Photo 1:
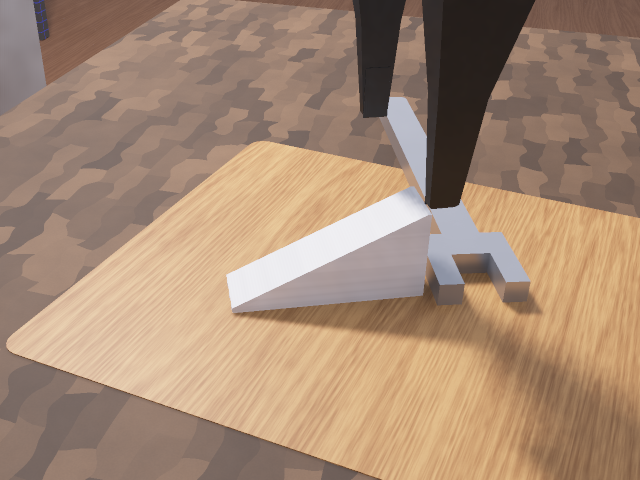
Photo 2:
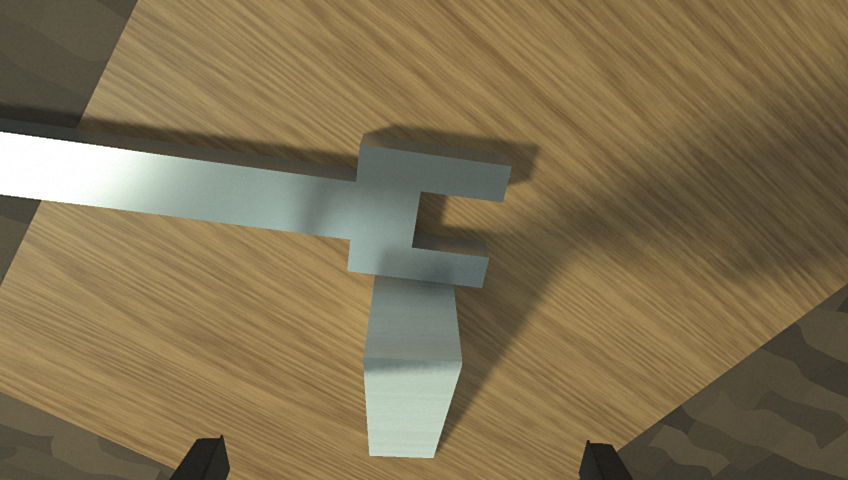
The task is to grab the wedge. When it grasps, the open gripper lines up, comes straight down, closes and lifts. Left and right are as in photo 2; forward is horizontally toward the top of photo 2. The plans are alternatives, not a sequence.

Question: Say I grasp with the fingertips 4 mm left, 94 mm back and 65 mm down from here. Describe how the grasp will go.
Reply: The fingers miss it, and close on air.

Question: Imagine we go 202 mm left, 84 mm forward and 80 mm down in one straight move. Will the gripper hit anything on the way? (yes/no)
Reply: yes

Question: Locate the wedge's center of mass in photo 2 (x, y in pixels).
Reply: [408, 374]

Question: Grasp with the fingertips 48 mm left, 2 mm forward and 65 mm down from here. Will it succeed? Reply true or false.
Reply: false

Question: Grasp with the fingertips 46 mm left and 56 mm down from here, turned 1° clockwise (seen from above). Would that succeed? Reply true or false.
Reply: false

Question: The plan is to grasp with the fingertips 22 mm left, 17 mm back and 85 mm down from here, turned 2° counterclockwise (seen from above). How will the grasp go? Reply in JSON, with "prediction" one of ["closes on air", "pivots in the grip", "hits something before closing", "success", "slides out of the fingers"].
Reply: {"prediction": "hits something before closing"}

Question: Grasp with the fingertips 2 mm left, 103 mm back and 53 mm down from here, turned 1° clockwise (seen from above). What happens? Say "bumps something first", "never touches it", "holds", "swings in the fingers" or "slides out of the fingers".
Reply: never touches it
